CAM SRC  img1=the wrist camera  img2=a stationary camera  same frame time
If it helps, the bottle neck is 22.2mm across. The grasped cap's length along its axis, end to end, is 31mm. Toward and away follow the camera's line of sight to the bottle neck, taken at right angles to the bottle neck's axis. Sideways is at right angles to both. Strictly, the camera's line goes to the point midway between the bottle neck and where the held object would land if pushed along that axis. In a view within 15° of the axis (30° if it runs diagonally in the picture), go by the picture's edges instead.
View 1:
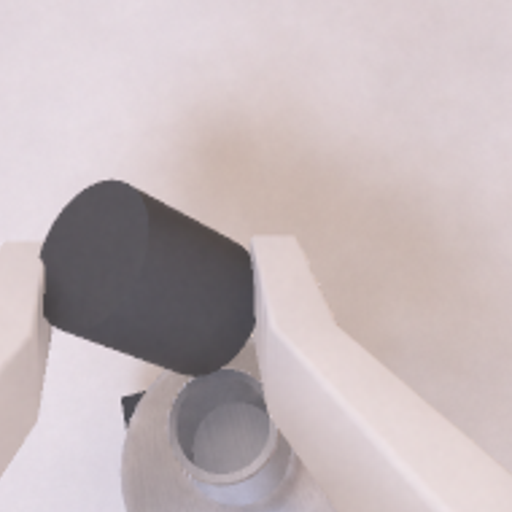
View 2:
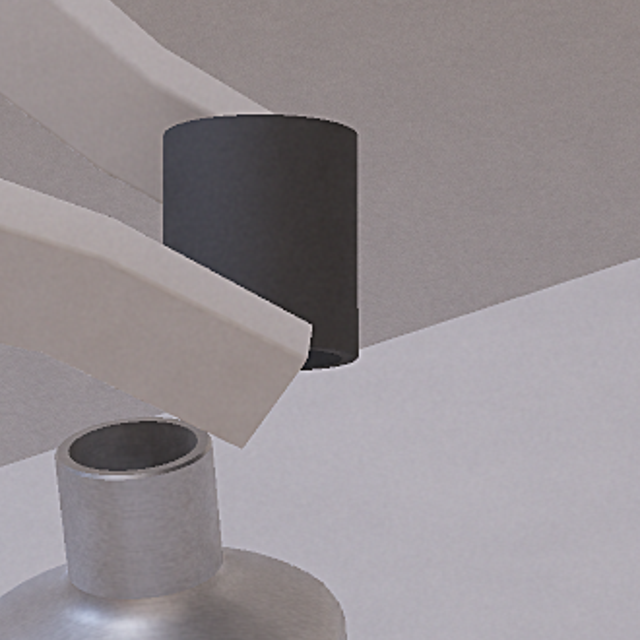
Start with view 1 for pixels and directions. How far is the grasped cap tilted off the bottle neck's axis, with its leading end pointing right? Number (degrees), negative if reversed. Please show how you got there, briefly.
Leading end at (205,305)
30 mm back along its center line: (95,255)
If it were straight, that would be at (173,238)
The difference has a component of 78.1 px left
At about 6.0 px/mm, that's 78.1 / 6.0 = 13.0 mm
Its tail end leans asin(13.0 / 30) = 26° that way, so its leading end points right
So: 26

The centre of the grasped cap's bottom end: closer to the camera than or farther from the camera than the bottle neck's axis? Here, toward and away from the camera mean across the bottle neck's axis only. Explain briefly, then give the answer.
View 1: leading end at (205,305), bottle neck at (222,424)
View 2: leading end at (260,359), bottle neck at (133,445)
Let g be the gap along the axis, d the offset away from view 1's camera, and s the offset to the right in view 1
s ≈ 7.7 mm
In view 1 it looks 19.7 mm out along the axis: 0.3 g + 0.95 d - 0.07 s = 19.7
In view 2 it looks 10.0 mm out along the axis: 0.93 g + 0.08 d - 0.36 s = 10.0
Solving: g = 12.2 mm, d = 17.4 mm
So: Farther
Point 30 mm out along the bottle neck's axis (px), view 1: (192,375)
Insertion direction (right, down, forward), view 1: [0.19, 0.55, 0.82]
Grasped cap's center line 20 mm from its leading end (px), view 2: (260,215)
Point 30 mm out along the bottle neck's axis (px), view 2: (111,242)
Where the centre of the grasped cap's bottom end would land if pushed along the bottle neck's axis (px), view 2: (267,441)
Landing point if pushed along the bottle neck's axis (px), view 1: (216,328)

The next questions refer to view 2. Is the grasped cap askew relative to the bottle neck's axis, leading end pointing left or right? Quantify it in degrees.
5° left

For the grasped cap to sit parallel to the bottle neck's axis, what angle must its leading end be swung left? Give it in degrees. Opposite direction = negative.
-5
